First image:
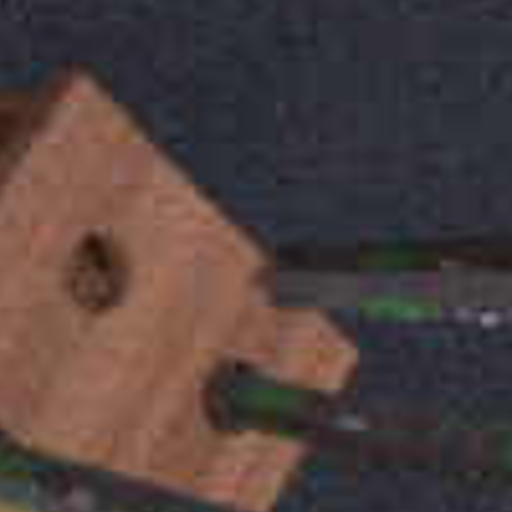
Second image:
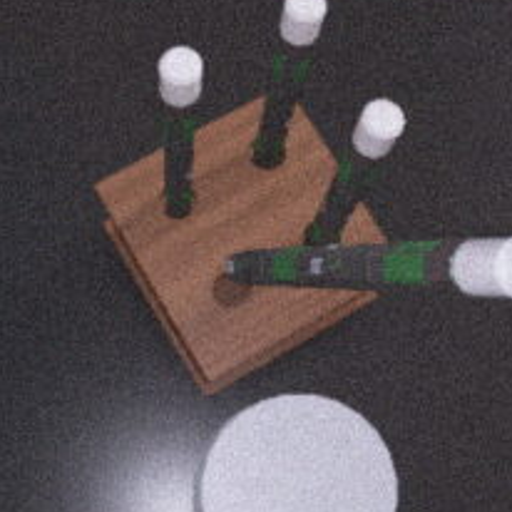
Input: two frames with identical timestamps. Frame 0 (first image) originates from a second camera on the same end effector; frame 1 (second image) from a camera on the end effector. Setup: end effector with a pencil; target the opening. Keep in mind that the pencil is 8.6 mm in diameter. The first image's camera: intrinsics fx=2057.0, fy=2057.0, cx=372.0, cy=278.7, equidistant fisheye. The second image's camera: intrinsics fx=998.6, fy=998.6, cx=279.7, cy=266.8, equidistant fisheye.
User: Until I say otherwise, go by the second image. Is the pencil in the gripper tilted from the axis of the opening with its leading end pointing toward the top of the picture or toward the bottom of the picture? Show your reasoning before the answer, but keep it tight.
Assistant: Leading end at x=220, y=267
50 mm back along its center line: x=298, y=267
If it were straight, that would be at x=231, y=208
The difference has a component of 52.0 px toward the bottom of the picture
At about 4.59 px/mm, that's 52.0 / 4.59 = 11.3 mm
Its rear end leans asin(11.3 / 50) = 13° that way, so its leading end points toward the top of the picture
=> up
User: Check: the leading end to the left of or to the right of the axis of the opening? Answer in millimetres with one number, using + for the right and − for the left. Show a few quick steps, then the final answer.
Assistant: Leading end at x=220, y=267, opening at x=231, y=289
Gap along the axis ≈ 27.5 mm
Pushed straight in, it lands at x=216, y=290
Its miss has a component of 15.1 px to the left
Scale that way ≈ 3.52 px/mm
Offset = 15.1 / 3.52 = 4.3 mm
=> -4.3
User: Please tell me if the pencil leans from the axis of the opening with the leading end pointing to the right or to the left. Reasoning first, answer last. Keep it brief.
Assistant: Leading end at x=220, y=267
50 mm back along its center line: x=298, y=267
If it were straight, that would be at x=231, y=208
The difference has a component of 68.8 px to the right
At about 4.75 px/mm, that's 68.8 / 4.75 = 14.5 mm
Its rear end leans asin(14.5 / 50) = 17° that way, so its leading end points to the left
=> left
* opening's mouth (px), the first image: x=98, y=273
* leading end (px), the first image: x=251, y=278
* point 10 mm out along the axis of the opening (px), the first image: x=142, y=281
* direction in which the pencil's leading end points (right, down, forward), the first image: [-0.38, 0.00, 0.92]
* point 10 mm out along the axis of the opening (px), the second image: x=233, y=281
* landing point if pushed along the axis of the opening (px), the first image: x=121, y=257
